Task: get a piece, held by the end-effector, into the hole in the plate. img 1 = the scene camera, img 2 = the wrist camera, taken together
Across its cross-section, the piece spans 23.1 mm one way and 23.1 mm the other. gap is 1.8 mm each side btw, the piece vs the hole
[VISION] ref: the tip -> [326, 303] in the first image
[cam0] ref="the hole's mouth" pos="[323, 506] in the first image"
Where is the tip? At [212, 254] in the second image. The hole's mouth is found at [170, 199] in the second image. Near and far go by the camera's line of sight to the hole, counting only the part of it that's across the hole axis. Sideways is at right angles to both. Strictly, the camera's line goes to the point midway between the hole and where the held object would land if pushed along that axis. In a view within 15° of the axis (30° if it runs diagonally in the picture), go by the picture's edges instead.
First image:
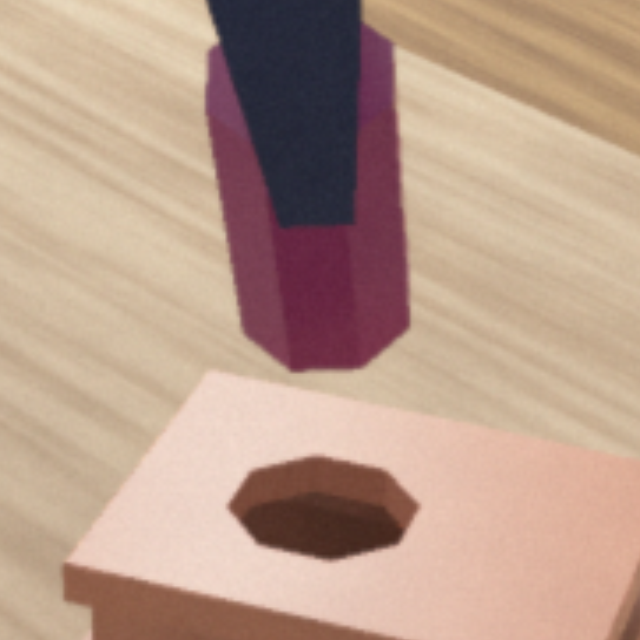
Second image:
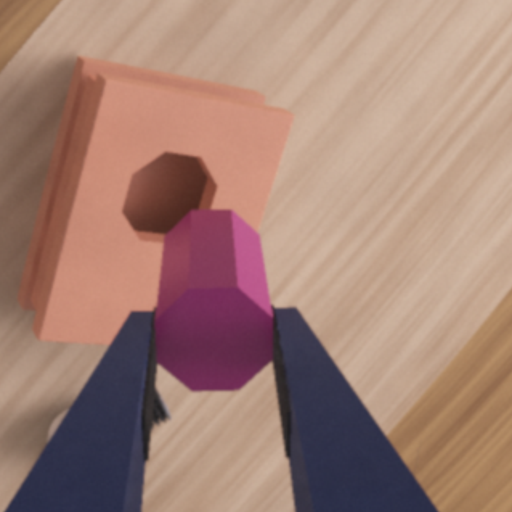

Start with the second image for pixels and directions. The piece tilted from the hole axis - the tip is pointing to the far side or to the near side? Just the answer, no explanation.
Far side
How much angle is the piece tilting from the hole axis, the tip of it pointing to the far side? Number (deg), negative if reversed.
20
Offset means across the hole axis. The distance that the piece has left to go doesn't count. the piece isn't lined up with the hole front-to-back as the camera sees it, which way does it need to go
back, away from the camera
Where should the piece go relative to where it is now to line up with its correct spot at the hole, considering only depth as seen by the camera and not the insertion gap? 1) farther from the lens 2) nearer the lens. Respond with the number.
1
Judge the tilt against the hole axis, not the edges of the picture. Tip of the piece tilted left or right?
Right
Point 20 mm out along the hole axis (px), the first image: [329, 390]
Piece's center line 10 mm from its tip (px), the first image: [321, 258]
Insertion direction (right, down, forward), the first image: [-0.05, 0.80, 0.59]
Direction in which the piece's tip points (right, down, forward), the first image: [0.05, 0.50, 0.87]
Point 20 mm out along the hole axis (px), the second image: [199, 228]
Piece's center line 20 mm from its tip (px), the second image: [213, 288]
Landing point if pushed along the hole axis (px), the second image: [158, 197]
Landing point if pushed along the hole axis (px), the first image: [316, 519]
